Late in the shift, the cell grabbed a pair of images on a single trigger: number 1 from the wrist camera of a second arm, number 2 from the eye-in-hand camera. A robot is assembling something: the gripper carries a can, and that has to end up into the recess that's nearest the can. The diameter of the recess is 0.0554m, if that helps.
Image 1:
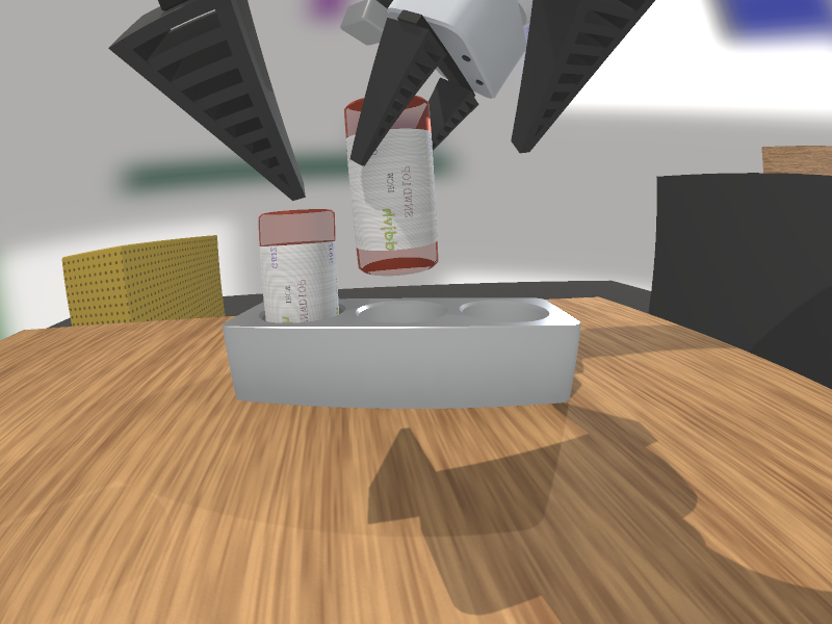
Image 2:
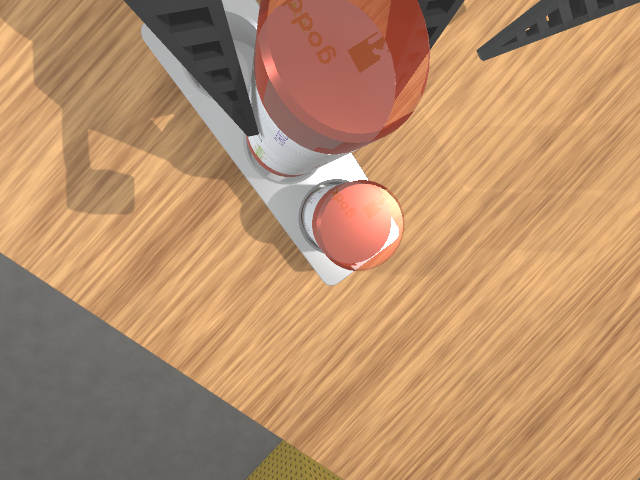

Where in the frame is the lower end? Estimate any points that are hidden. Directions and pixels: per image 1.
(398, 265)

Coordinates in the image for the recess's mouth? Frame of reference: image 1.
(401, 310)

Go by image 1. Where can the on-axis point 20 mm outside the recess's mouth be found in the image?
(401, 279)

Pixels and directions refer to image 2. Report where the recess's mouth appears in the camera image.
(285, 142)

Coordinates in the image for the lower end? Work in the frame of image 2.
(287, 136)

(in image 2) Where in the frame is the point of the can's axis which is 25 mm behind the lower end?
(295, 124)

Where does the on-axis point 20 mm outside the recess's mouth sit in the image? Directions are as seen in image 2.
(286, 136)

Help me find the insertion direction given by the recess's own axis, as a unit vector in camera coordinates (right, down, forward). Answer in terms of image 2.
[-0.15, -0.16, 0.98]

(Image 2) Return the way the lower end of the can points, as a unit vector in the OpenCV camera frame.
[-0.29, -0.12, 0.95]

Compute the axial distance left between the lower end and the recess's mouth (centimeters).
2.86

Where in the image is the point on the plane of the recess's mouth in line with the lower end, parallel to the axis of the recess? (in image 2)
(286, 145)

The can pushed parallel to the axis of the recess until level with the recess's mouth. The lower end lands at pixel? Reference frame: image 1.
(399, 310)

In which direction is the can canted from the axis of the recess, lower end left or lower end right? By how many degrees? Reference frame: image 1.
3.6° right

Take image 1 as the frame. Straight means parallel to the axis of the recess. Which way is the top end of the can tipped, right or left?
It's tipped left.

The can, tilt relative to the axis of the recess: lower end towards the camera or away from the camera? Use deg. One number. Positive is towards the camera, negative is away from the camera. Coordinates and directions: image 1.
-7.5

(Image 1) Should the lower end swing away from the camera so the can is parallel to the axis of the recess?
no

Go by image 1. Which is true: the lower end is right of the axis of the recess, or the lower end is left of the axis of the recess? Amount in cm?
0.15 cm left
